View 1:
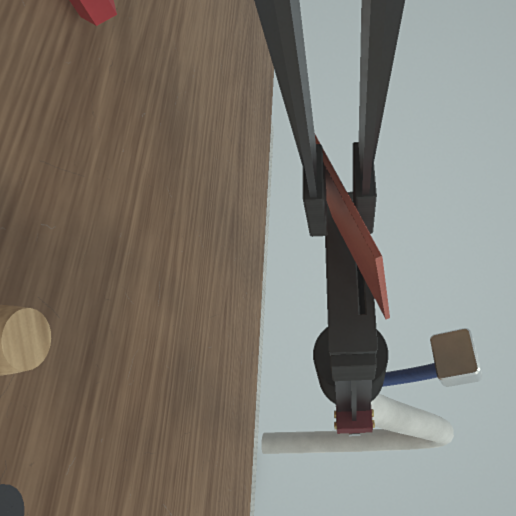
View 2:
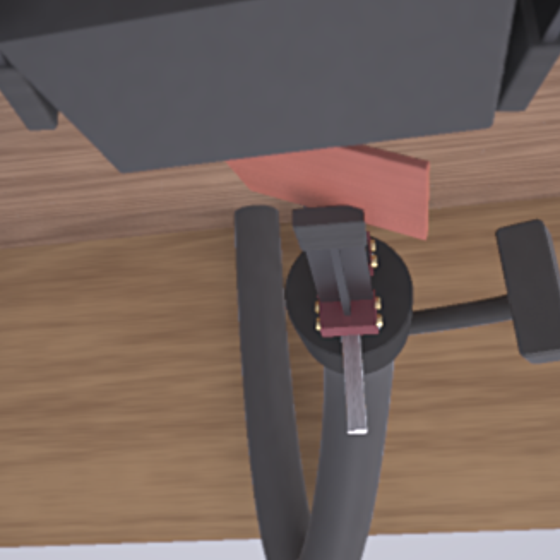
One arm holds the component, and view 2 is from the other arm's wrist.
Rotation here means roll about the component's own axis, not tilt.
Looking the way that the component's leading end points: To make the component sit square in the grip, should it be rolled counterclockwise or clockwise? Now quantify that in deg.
Clockwise, 22°
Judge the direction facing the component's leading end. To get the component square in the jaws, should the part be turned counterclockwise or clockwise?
Counterclockwise
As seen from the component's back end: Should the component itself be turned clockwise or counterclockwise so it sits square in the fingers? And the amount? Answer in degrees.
Clockwise, 22°
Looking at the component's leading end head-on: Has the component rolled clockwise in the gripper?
Yes
